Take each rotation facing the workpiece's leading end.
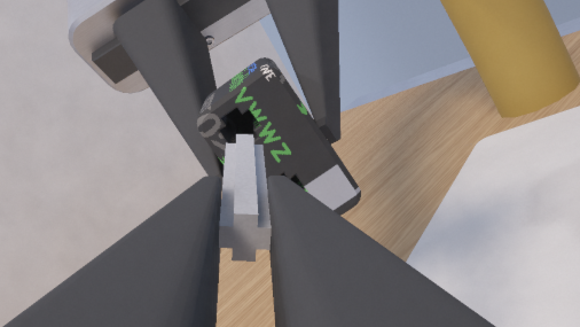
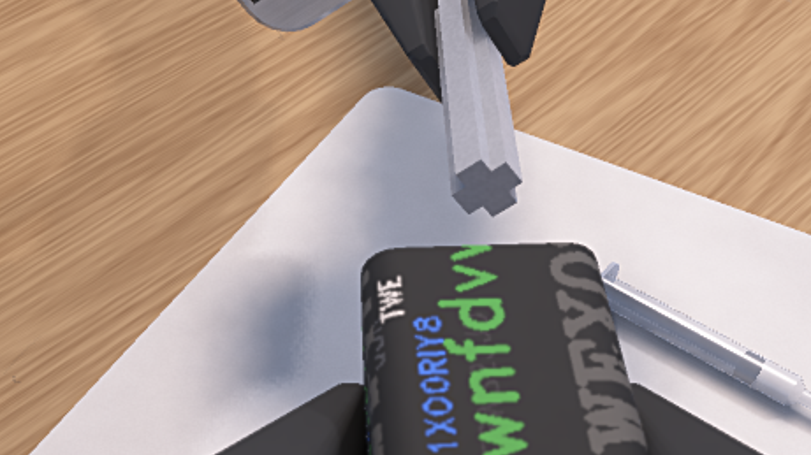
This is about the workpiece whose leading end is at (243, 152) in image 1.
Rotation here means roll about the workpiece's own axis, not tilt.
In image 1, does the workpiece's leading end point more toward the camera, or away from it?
Away
